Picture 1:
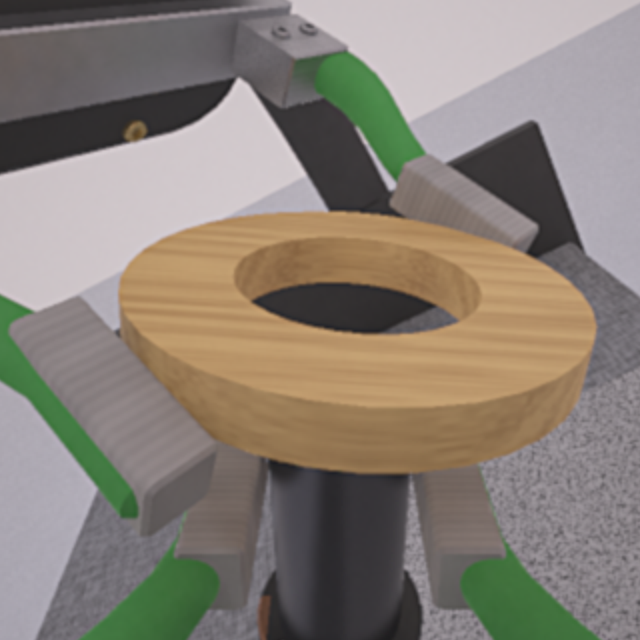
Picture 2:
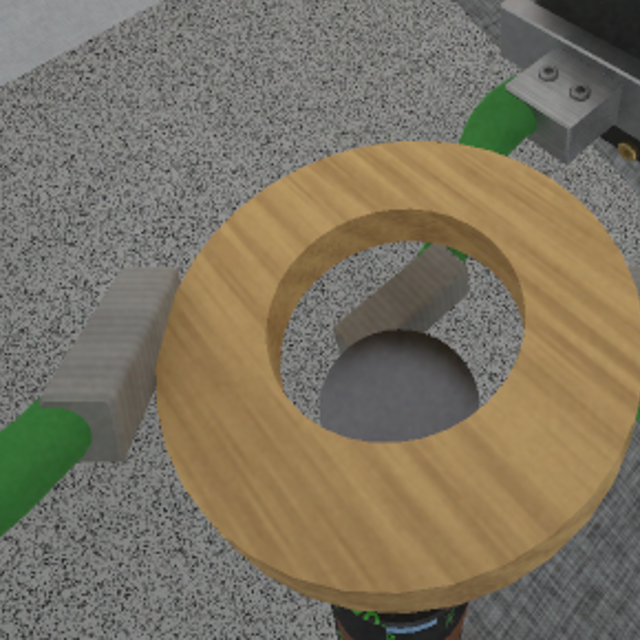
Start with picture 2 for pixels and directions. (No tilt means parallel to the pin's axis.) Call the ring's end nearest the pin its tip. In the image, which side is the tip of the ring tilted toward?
Right
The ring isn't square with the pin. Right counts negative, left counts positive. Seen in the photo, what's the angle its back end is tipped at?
7°
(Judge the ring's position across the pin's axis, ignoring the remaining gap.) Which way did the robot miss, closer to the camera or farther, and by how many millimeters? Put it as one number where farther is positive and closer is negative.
+2.4 mm
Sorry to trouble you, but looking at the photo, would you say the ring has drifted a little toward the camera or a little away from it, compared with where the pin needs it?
away
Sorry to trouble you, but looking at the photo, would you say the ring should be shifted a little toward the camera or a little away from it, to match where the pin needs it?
toward
